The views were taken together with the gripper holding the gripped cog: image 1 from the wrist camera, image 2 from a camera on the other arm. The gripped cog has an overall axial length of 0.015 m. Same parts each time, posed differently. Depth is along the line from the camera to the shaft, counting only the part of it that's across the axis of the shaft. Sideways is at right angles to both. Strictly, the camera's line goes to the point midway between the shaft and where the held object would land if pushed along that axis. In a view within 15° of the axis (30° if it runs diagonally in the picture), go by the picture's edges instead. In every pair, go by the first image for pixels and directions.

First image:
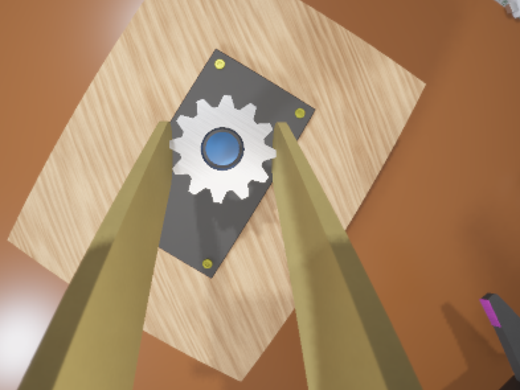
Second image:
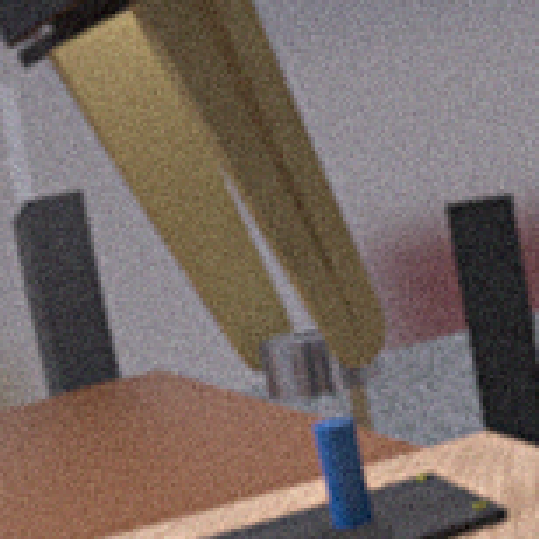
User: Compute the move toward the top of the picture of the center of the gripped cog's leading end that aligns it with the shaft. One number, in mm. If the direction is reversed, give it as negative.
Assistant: 0.0

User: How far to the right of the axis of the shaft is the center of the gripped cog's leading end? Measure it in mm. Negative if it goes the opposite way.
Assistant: 0.0
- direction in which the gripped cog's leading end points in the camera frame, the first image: [-0.01, 0.00, 1.00]

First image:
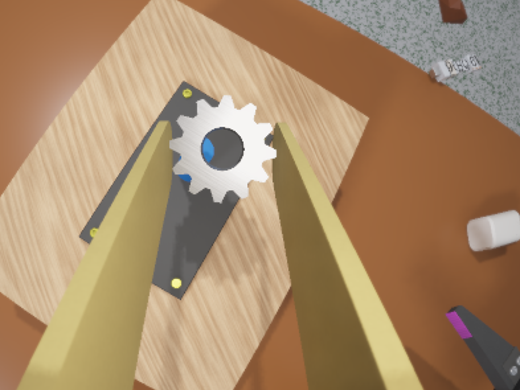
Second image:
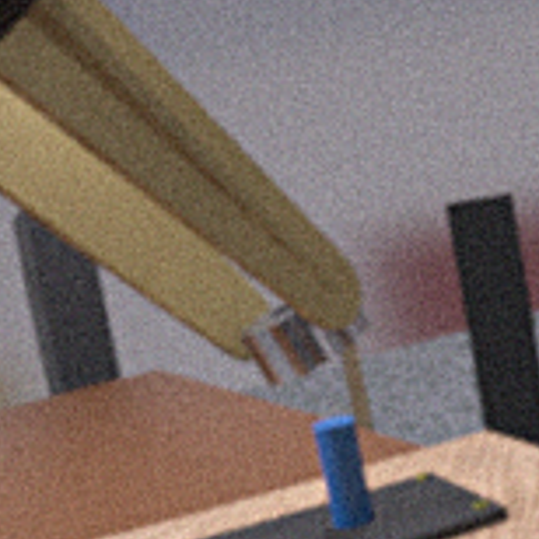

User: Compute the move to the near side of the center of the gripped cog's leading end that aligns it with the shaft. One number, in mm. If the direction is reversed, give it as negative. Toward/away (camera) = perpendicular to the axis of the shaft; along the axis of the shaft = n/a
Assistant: -2.2

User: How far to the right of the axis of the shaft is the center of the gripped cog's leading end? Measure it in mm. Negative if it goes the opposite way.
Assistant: 7.3
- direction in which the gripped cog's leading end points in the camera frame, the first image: [-0.01, 0.00, 1.00]

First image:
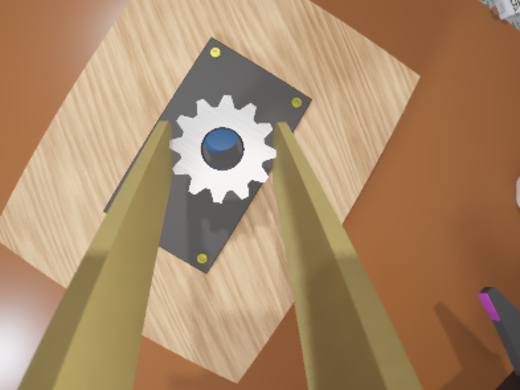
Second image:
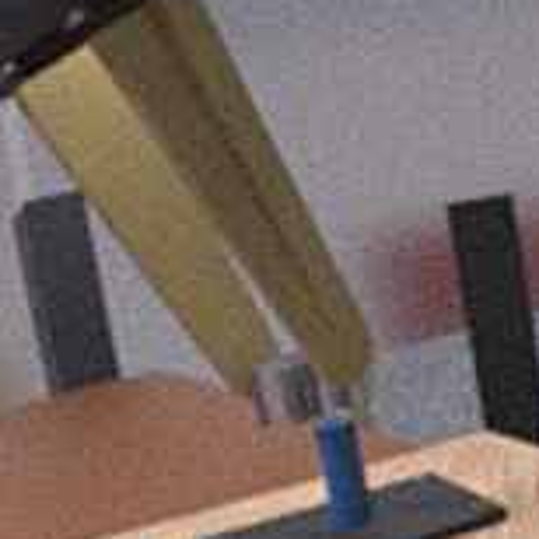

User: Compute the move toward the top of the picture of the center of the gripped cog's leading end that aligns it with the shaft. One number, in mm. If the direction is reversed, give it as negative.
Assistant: 5.6

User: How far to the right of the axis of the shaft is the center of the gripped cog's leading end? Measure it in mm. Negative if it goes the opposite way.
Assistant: 0.1
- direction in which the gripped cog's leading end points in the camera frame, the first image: [-0.01, 0.00, 1.00]

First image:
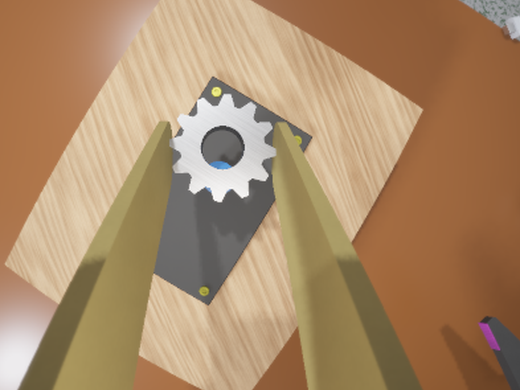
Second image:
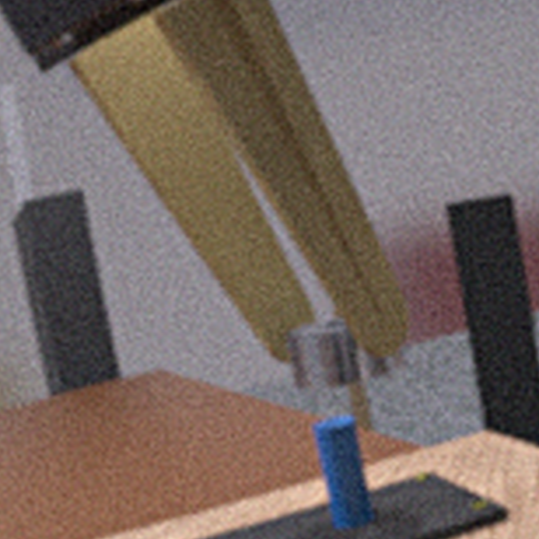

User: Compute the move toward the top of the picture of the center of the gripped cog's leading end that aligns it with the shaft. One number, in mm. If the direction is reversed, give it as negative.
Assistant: -9.7

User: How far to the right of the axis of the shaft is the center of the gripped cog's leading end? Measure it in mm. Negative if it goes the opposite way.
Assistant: 1.2
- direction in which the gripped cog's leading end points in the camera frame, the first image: [-0.02, 0.05, 1.00]

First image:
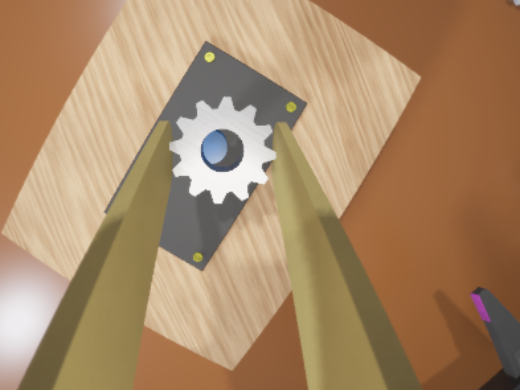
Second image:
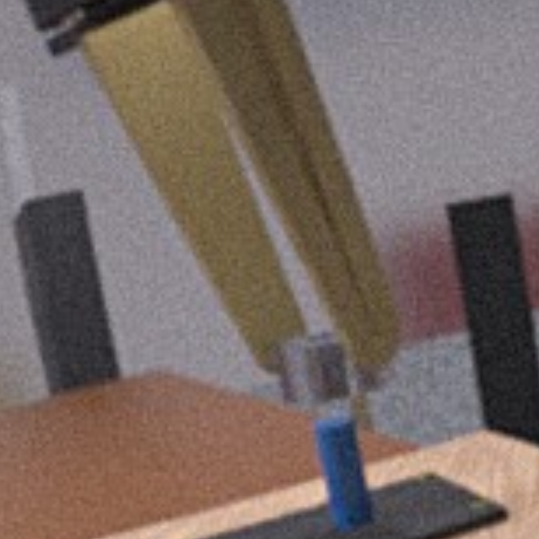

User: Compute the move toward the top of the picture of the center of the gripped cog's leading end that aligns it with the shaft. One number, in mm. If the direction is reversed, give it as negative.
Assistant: -0.6

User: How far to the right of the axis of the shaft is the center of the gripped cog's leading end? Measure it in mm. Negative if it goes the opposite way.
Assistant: 4.3
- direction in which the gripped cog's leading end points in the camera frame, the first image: [-0.01, -0.06, 1.00]

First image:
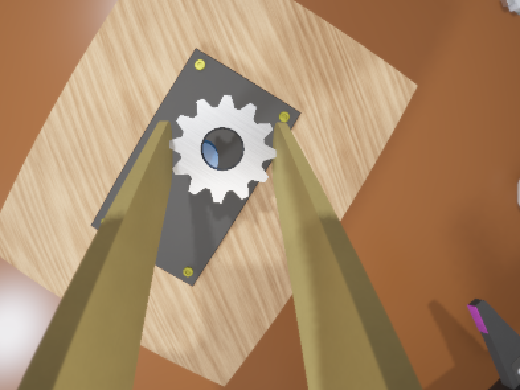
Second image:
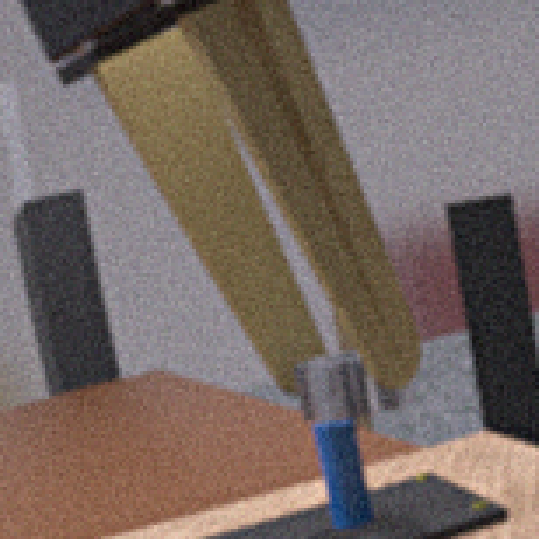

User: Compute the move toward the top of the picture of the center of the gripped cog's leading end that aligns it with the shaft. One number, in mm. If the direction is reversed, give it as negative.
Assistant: -3.9

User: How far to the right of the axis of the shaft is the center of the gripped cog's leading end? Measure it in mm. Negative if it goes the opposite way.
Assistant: 7.3
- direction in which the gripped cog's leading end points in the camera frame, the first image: [-0.01, 0.00, 1.00]
